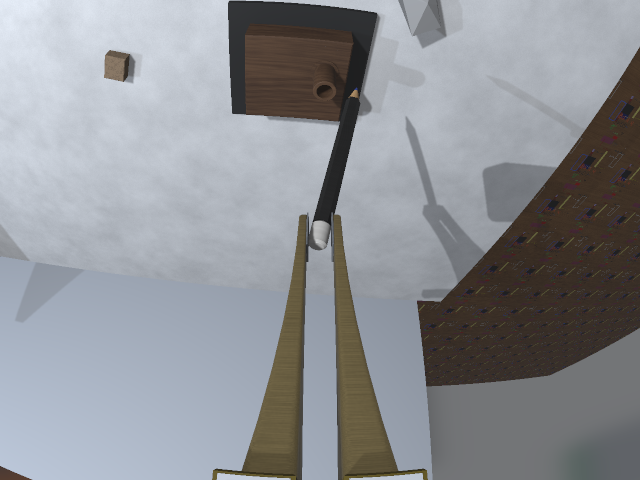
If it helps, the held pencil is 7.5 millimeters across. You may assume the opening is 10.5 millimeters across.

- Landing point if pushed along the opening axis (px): [353, 65]

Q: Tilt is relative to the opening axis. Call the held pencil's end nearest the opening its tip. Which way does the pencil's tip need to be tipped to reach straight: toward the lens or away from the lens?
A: Away from the lens, by 4°.

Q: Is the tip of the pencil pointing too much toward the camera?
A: Yes
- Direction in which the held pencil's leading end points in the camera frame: [0.21, -0.84, 0.49]
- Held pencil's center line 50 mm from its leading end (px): [340, 151]

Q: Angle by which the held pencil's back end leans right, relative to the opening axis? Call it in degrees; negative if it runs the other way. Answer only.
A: -12

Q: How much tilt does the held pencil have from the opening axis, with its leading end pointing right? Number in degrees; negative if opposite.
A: 12
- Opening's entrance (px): [324, 91]
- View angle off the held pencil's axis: 36°

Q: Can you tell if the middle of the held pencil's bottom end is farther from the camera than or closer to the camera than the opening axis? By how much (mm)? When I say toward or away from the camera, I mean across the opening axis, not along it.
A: Closer, 18 mm

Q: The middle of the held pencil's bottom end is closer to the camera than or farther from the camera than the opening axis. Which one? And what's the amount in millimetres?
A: Closer, 18 mm
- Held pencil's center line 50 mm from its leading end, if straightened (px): [364, 147]

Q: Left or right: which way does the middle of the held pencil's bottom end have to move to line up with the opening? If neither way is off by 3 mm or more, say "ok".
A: Left

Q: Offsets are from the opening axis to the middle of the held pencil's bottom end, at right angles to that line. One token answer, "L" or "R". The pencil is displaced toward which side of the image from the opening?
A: R
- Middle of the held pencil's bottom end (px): [356, 88]
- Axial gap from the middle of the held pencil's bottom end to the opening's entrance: 27 mm
